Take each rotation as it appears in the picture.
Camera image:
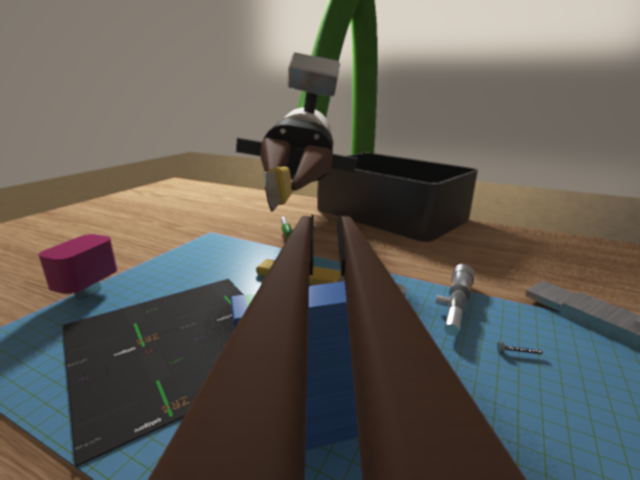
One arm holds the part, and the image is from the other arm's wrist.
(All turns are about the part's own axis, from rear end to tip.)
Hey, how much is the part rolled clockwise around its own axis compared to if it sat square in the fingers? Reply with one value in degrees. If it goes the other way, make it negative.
-19
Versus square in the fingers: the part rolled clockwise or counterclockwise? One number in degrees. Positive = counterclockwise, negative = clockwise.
19
